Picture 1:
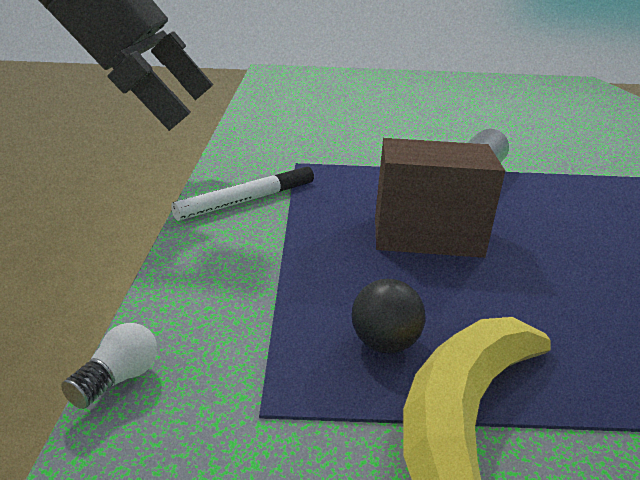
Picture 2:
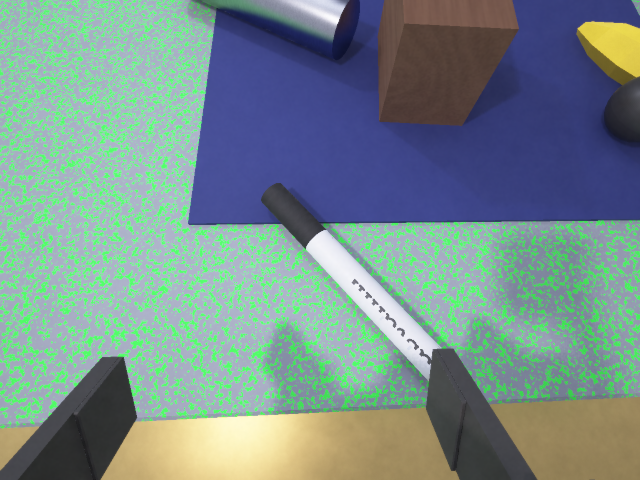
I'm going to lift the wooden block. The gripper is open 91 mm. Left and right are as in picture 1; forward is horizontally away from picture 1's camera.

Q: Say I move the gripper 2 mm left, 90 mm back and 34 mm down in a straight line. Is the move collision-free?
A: Yes.
